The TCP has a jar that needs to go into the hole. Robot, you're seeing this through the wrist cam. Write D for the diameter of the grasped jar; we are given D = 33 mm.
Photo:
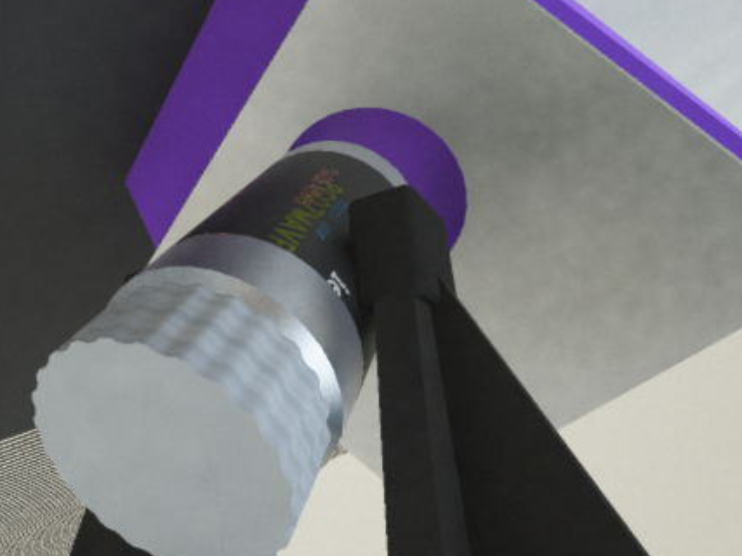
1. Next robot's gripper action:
It's lined up and straight, so guide it straight in.
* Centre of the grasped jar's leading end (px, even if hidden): (334,221)
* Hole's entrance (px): (364,204)
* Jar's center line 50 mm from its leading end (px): (232,358)
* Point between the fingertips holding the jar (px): (267,251)
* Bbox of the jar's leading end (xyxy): [266, 148, 410, 285]
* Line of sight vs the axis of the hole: 24 degrees
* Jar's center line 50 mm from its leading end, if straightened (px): (231,358)
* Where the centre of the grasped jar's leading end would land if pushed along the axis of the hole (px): (353,195)
